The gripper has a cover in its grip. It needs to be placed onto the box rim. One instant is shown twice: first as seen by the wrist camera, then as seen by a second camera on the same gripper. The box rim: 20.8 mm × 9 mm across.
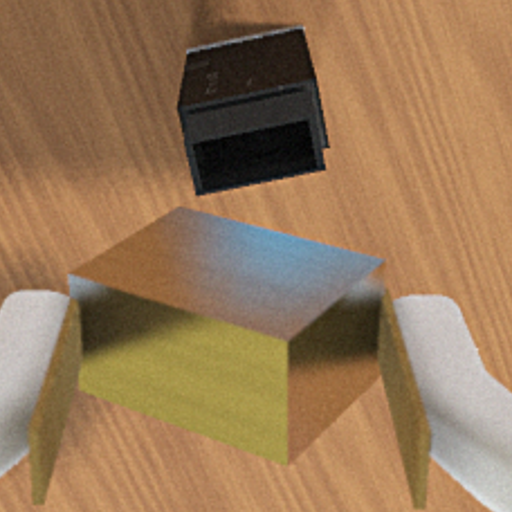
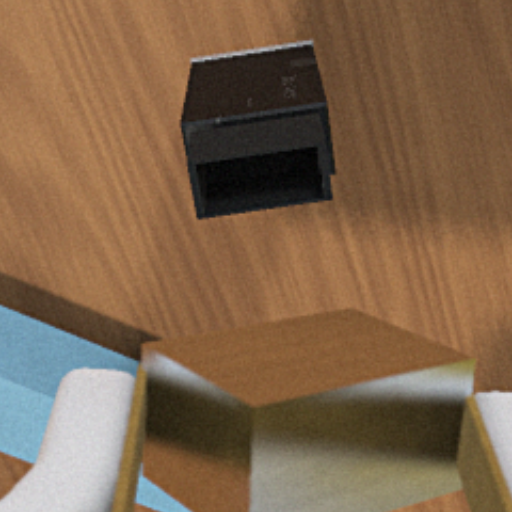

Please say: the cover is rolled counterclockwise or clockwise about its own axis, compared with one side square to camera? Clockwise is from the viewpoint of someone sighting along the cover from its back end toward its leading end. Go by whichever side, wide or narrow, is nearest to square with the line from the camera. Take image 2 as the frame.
Counterclockwise

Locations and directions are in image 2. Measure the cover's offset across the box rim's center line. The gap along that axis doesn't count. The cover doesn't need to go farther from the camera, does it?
No, it doesn't.

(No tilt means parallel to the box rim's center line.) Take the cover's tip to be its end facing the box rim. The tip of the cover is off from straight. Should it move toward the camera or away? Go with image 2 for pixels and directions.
toward

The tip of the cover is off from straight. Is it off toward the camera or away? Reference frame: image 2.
away

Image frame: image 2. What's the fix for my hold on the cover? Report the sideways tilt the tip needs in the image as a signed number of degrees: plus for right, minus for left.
34°

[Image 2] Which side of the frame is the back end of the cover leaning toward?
Right

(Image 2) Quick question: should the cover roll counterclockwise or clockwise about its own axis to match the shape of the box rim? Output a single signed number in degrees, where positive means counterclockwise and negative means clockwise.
13

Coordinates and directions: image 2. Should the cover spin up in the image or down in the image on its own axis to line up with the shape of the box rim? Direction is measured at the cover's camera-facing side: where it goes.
Down

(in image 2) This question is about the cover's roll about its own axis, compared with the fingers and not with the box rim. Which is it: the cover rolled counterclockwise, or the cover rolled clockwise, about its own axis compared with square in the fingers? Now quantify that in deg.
Counterclockwise, 2°
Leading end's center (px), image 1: [279, 288]
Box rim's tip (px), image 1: [255, 156]
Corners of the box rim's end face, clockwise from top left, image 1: [183, 141], [315, 114], [326, 170], [196, 196]
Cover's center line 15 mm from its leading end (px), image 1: [200, 349]
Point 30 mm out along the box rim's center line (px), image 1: [258, 217]
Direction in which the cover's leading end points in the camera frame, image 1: [0.55, -0.43, 0.71]
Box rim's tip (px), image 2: [260, 181]
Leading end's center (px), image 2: [249, 387]
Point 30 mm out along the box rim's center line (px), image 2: [263, 251]
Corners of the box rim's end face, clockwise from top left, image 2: [186, 161], [325, 141], [333, 199], [197, 219]
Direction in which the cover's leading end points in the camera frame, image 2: [-0.59, -0.32, 0.74]
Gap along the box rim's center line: 62.8 mm
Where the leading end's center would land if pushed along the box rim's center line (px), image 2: [247, 198]
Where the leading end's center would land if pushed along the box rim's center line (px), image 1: [266, 138]
